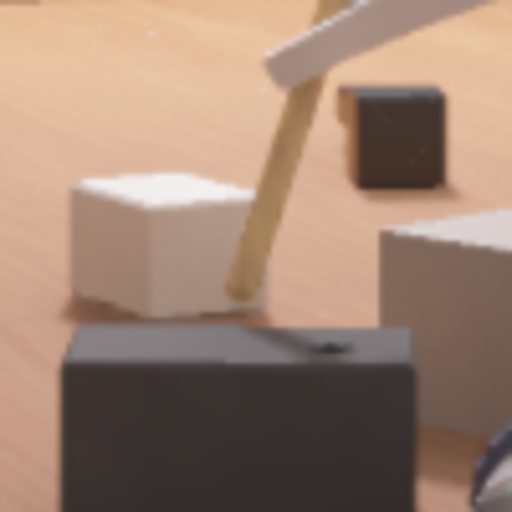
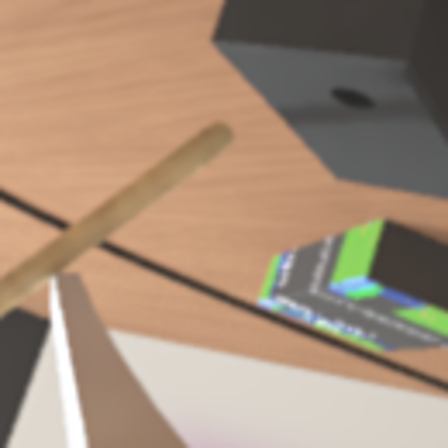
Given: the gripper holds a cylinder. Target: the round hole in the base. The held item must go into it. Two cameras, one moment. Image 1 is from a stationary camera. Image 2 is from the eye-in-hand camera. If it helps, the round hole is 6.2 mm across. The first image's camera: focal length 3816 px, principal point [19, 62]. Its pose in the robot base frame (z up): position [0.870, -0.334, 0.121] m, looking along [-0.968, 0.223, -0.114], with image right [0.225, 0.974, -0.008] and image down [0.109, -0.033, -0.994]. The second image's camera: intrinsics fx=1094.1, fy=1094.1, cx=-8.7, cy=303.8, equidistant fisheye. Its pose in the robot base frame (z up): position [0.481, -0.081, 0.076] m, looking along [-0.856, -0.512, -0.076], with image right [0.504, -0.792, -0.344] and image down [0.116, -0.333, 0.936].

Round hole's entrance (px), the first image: [331, 348]
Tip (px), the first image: [237, 302]
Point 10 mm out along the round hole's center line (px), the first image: [331, 275]
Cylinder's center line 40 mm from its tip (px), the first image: [317, 55]
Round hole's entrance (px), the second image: [353, 98]
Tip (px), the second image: [230, 128]
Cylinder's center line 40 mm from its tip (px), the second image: [19, 283]
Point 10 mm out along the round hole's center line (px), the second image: [332, 168]
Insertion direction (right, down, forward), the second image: [0.34, -0.94, 0.08]
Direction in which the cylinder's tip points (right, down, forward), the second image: [0.81, -0.59, -0.05]
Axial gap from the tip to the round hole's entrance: 2 mm
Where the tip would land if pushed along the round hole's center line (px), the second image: [233, 118]
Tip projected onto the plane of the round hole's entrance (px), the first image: [237, 314]
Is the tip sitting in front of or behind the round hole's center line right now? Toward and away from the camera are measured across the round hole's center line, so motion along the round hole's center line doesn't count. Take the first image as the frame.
Behind
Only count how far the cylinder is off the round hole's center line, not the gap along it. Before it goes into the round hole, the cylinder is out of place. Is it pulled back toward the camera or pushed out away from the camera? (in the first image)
Pushed out
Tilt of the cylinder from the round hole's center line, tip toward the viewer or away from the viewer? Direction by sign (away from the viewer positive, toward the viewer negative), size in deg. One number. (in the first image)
-30
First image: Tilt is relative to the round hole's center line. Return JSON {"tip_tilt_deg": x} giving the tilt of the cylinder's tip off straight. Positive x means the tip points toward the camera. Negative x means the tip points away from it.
{"tip_tilt_deg": 30}
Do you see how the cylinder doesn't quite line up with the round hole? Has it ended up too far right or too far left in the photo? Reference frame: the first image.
It's ended up too far left.
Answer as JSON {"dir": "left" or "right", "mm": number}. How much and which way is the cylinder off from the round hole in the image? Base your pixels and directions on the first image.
{"dir": "left", "mm": 13}
